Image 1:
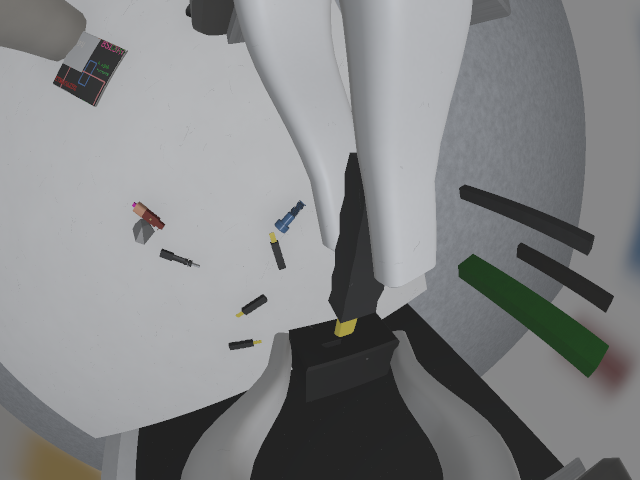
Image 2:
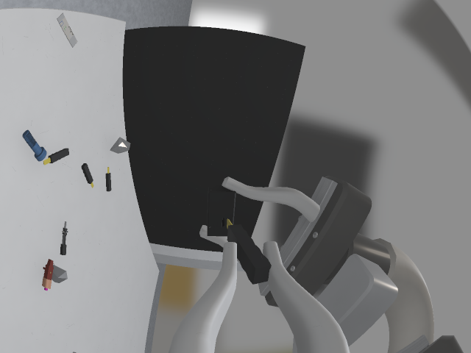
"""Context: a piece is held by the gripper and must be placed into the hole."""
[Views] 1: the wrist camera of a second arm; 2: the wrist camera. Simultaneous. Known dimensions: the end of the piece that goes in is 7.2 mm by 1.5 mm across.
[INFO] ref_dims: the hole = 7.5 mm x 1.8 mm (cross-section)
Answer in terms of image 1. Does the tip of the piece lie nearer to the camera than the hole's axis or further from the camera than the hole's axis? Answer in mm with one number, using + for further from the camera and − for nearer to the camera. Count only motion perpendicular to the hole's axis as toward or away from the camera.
-0.6
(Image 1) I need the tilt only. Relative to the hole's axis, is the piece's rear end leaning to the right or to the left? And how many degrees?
Right, 3°
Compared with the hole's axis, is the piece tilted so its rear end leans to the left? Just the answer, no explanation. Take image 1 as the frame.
No
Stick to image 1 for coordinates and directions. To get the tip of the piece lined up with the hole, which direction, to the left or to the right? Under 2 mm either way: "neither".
Left
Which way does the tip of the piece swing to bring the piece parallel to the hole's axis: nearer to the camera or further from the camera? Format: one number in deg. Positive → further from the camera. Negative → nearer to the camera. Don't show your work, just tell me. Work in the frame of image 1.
-10
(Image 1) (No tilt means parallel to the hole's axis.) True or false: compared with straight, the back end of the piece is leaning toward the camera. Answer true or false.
true
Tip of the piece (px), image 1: (344, 333)
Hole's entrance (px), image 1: (332, 343)
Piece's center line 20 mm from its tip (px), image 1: (355, 293)
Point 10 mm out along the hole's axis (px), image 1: (335, 323)
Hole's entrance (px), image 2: (223, 222)
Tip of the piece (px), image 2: (227, 222)
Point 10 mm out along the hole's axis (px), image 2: (224, 228)
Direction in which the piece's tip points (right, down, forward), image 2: [-0.31, -0.22, 0.92]
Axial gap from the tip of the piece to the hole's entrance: 6.3 mm
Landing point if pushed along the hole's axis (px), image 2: (226, 219)
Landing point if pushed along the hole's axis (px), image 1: (342, 346)
